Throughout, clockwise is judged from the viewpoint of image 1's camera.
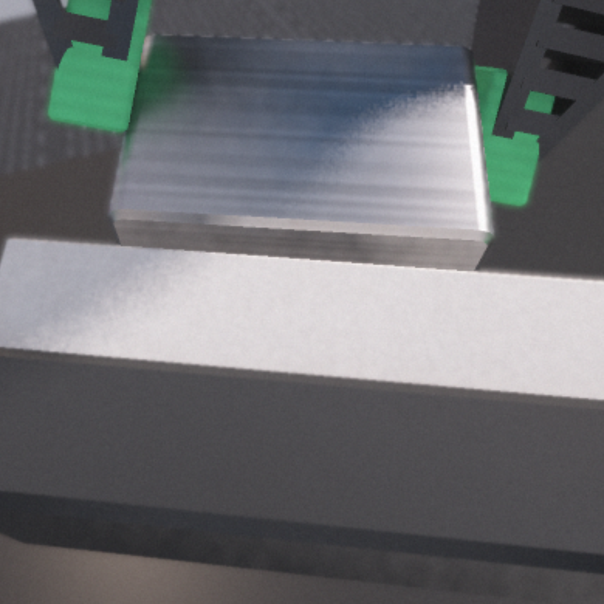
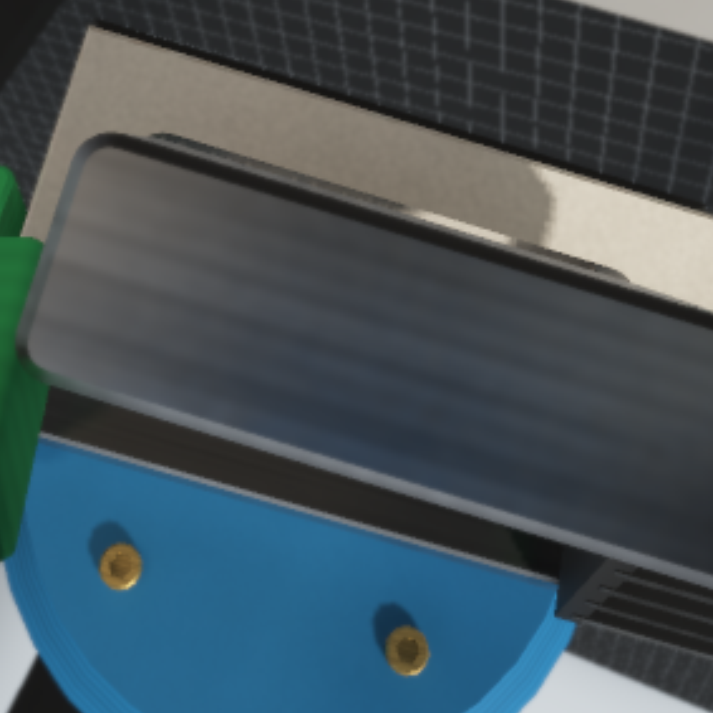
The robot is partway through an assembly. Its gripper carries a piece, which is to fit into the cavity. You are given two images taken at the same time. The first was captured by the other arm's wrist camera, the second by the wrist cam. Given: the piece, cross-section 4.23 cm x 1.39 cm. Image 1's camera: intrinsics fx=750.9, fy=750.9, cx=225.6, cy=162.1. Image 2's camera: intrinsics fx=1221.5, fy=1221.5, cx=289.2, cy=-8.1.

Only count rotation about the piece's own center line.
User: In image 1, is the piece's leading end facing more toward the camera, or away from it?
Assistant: toward

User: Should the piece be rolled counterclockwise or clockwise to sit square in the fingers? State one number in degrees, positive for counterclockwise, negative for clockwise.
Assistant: -17

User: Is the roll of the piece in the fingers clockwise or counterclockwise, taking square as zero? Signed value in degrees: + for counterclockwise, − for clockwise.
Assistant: +17
